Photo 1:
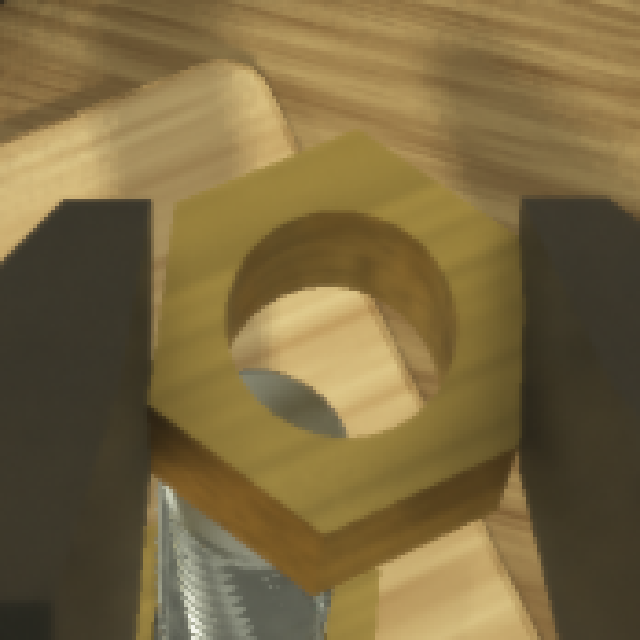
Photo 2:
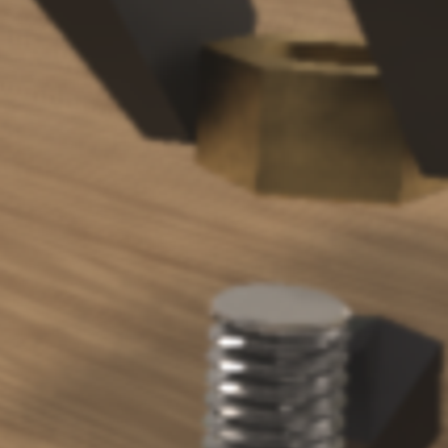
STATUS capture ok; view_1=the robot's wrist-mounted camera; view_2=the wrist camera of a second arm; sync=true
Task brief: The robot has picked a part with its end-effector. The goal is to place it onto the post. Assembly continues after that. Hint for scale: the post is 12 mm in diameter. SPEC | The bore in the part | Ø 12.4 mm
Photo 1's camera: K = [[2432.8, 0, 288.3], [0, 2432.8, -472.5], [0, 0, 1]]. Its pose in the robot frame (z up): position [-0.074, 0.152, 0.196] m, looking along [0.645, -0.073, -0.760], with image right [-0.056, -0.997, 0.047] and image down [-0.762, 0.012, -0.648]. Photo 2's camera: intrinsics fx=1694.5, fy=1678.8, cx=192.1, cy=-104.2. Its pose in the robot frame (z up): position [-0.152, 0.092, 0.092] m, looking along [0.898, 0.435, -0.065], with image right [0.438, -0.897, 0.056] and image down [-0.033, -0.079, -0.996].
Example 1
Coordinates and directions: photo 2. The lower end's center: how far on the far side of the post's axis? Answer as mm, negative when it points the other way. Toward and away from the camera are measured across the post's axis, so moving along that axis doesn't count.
-1.7
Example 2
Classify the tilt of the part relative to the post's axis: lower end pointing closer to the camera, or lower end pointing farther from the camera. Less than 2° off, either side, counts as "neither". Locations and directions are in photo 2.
neither
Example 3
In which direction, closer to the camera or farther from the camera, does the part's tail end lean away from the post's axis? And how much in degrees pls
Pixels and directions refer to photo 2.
0.0°
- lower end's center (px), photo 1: [330, 393]
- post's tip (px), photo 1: [257, 462]
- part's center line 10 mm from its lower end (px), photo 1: [341, 322]
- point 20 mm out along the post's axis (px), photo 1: [271, 329]
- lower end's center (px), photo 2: [327, 174]
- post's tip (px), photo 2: [280, 303]
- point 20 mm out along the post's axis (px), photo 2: [295, 70]
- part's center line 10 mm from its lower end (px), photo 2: [334, 55]
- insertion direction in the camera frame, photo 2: [-0.06, 1.00, 0.06]
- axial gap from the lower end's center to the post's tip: 11.7 mm
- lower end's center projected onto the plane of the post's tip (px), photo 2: [318, 312]
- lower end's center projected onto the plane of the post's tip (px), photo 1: [318, 467]
